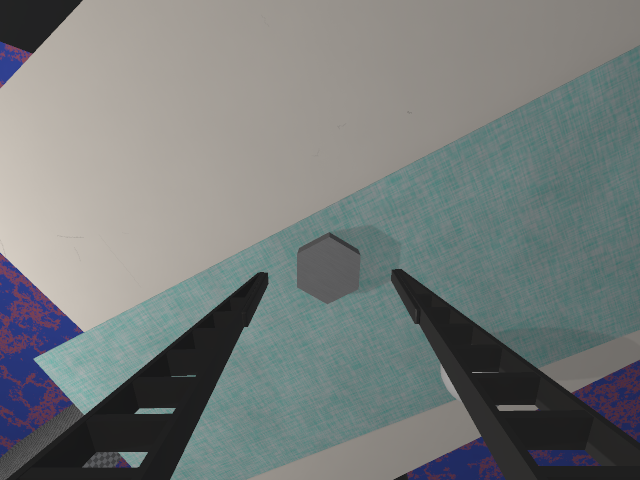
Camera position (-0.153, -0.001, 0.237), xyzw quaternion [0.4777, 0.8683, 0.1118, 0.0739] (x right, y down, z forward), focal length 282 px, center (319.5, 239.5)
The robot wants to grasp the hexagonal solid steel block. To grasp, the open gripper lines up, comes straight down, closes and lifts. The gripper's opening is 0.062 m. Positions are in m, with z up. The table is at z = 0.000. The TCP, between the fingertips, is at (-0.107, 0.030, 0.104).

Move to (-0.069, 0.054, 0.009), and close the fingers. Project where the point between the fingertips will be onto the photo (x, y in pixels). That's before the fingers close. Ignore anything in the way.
(328, 281)

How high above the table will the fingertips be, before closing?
0.009 m

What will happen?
It's held firmly, and lifts cleanly.

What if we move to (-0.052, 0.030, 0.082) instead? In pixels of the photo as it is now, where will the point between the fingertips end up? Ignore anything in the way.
(282, 330)

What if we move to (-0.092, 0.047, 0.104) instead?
(340, 314)

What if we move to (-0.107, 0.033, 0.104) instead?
(333, 278)

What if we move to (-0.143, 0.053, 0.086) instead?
(399, 232)
